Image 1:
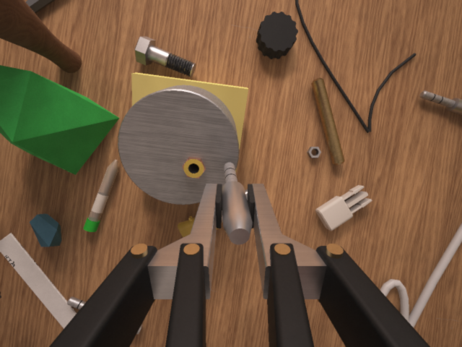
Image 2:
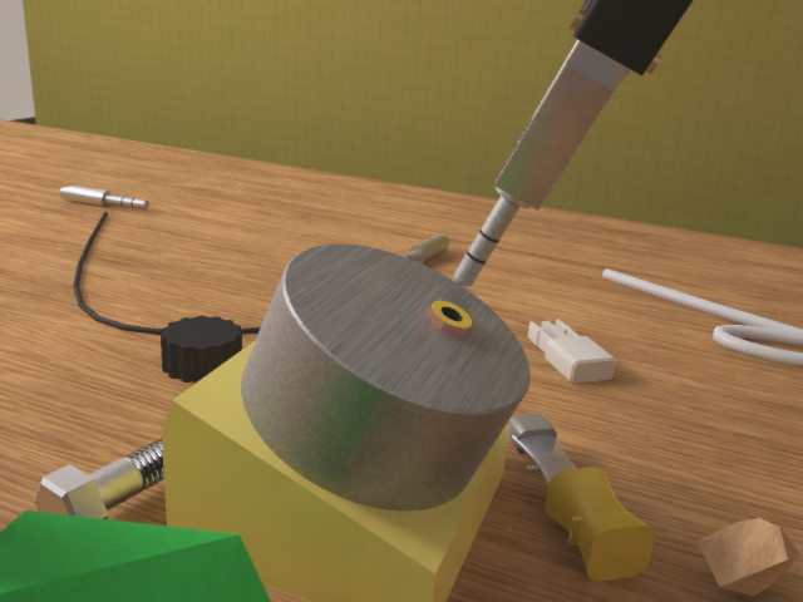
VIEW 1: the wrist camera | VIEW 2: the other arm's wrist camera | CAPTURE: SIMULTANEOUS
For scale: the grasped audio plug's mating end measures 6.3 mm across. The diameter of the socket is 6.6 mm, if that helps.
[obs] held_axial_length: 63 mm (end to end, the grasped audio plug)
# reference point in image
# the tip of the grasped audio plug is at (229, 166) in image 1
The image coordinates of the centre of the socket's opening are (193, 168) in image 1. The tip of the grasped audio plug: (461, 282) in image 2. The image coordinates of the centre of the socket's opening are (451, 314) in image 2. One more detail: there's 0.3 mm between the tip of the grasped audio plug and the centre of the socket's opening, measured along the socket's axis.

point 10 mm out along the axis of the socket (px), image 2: (468, 284)
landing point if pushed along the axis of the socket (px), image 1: (229, 166)
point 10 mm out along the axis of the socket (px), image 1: (191, 175)
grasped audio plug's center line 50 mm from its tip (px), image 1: (236, 215)
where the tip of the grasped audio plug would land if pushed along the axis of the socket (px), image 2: (460, 283)
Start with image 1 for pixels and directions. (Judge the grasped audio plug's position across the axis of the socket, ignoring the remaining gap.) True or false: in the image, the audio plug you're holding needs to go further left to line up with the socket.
True
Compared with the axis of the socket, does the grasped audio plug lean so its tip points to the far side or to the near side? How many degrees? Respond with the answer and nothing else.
near side, 2 deg
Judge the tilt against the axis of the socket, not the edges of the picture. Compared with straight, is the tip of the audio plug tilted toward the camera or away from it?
The tip is tilted 2° toward the camera.
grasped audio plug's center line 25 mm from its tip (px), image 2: (503, 212)
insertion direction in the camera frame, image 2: [-0.40, 0.79, 0.46]
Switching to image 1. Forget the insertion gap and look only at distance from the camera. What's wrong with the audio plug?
Too close to the camera.
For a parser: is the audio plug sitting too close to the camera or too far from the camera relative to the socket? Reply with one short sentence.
It is too close to the camera.
